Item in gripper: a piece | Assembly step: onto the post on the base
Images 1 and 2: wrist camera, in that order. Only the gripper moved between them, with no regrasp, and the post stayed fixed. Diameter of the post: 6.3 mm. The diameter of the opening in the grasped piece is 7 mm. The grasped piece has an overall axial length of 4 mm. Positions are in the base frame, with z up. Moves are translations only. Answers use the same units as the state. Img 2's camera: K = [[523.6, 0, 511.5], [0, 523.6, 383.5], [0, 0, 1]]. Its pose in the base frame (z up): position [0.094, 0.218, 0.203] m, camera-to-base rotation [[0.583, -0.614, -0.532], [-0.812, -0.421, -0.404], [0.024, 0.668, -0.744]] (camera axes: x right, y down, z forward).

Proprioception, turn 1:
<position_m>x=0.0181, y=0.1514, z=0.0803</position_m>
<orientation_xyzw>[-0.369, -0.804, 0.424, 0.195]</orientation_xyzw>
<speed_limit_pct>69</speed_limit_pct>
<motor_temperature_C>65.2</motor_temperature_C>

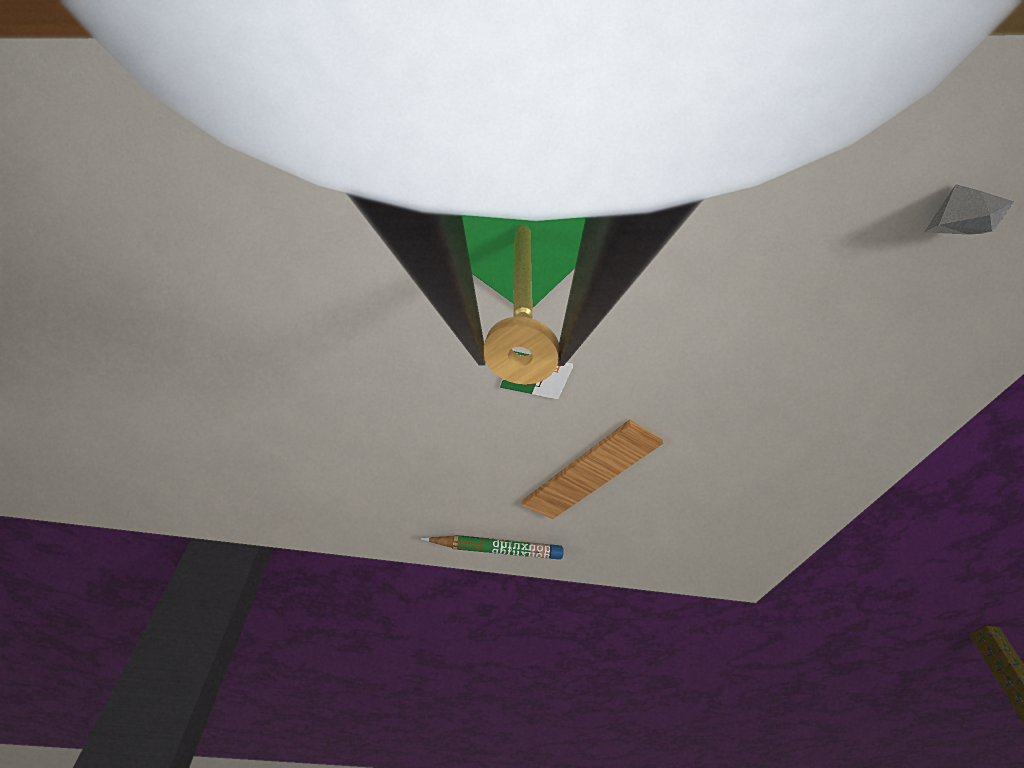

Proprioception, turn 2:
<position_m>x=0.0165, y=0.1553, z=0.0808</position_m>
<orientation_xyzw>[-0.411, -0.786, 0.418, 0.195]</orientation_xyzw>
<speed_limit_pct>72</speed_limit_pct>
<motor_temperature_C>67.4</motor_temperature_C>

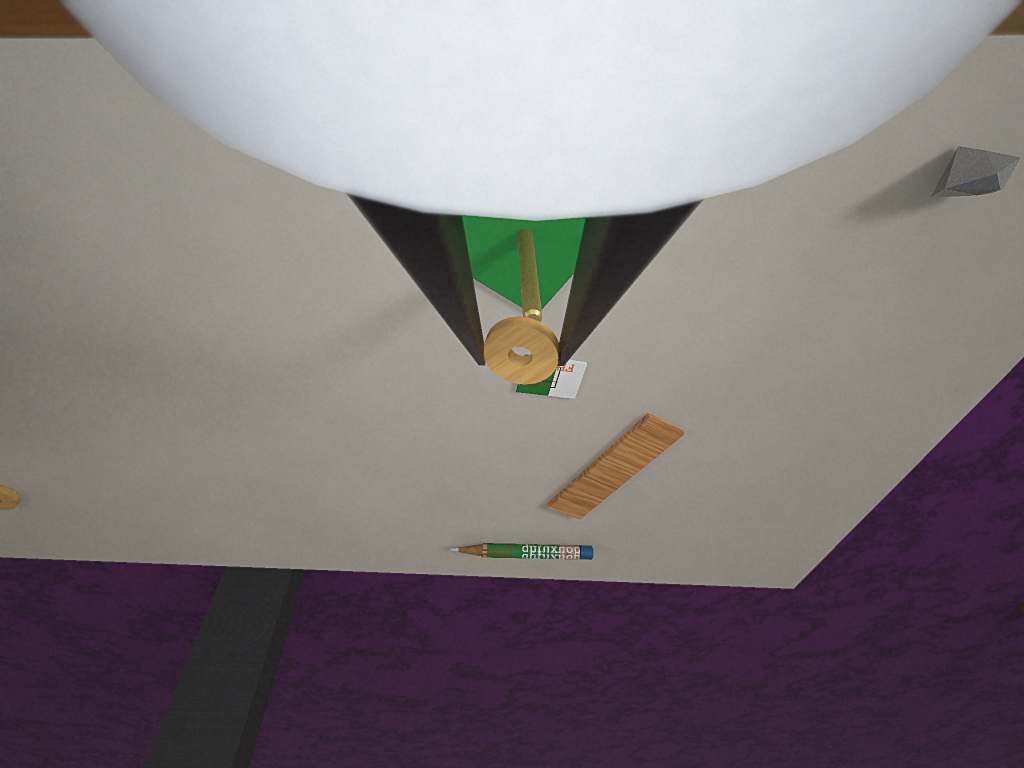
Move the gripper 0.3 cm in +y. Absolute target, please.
x=0.0165, y=0.1583, z=0.0808
